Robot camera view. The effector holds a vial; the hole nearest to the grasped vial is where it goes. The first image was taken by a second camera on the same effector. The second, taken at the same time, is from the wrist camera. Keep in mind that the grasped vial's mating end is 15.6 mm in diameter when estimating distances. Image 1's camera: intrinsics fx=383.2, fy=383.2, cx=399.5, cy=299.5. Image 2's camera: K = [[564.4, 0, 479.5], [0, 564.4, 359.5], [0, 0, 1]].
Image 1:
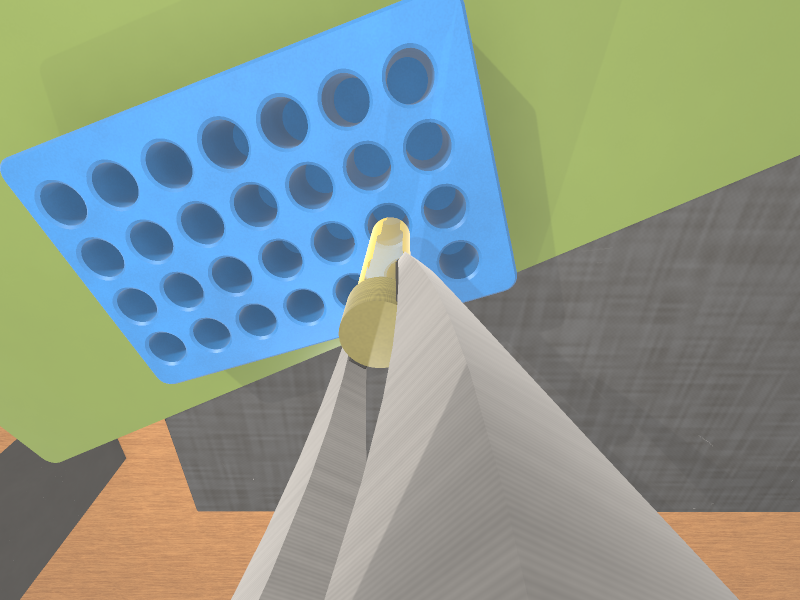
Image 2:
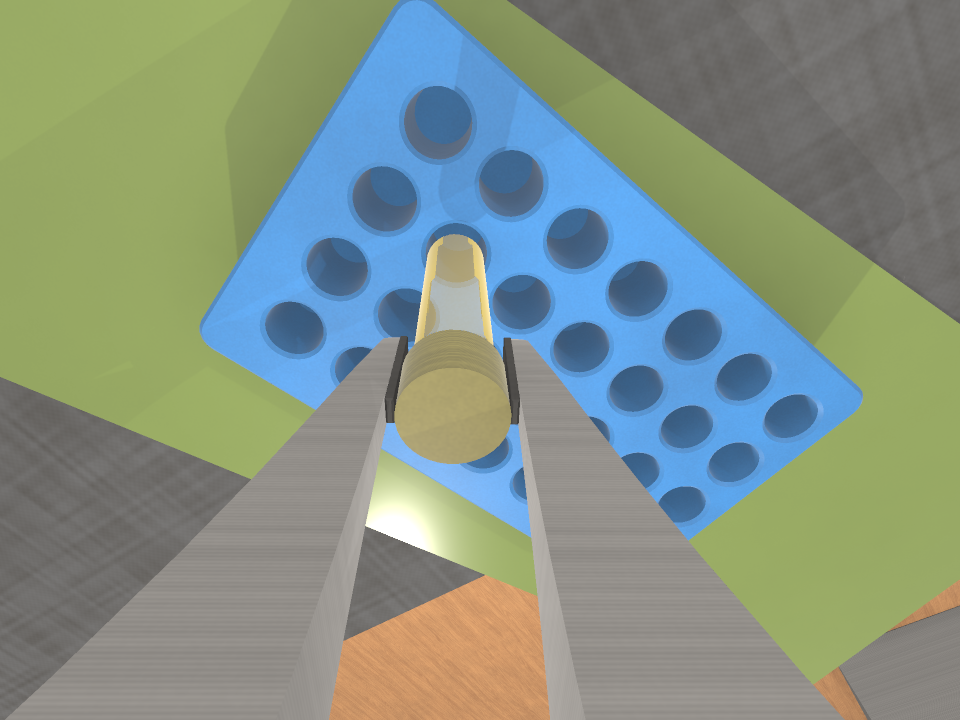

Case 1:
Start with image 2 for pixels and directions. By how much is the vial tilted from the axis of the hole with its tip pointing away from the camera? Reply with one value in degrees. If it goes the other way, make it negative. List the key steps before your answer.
If it were straight, the vial would be seen about 18° from end-on
It's seen about 19° from end-on
Its back end leans 19 - 18 = 1° further from the camera, so its tip points nearer to the camera
Answer: -1
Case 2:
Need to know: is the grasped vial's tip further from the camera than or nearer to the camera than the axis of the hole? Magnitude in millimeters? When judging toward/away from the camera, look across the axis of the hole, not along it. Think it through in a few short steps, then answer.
Image 2: tip at (455, 260), hole at (456, 254)
Image 1: tip at (390, 235), hole at (388, 226)
Let g be the gap along the axis, d the offset away from image 2's camera, and s the offset to the right in image 2
s ≈ -0.1 mm
In image 2 it looks 1.6 mm out along the axis: 0.3 g + 0.95 d = 1.6
In image 1 it looks 3.4 mm out along the axis: 0.29 g - 0.55 d + 0.78 s = 3.4
Solving: g = 9.5 mm, d = -1.3 mm
Answer: nearer, 1.3 mm
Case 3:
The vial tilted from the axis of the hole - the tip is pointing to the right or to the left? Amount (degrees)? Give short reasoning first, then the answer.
Tip at (455, 260)
50 mm back along its center line: (454, 344)
If it were straight, that would be at (449, 339)
The difference has a component of 5.0 px to the right
At about 5.02 px/mm, that's 5.0 / 5.02 = 1.0 mm
Its back end leans asin(1.0 / 50) = 1° that way, so its tip points to the left
Answer: left, 1°
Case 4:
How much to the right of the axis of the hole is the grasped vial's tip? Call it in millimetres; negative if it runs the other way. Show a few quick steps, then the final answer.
Tip at (455, 260), hole at (456, 254)
Gap along the axis ≈ 9.7 mm
Pushed straight in, it lands at (456, 250)
Its miss has a component of 0.4 px to the left
Scale that way ≈ 3.42 px/mm
Offset = 0.4 / 3.42 = 0.1 mm
Answer: -0.1
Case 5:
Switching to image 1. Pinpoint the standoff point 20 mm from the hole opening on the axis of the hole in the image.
(387, 241)
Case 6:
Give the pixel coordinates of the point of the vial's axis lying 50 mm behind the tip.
(384, 288)
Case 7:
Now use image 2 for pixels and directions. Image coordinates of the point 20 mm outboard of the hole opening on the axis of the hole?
(454, 278)
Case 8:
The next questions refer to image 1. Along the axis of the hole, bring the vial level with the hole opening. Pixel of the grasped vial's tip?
(391, 228)
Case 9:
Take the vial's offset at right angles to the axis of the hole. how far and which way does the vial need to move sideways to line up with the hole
1.2 mm left
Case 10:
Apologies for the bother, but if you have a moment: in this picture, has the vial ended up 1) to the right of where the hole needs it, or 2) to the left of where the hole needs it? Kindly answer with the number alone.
1
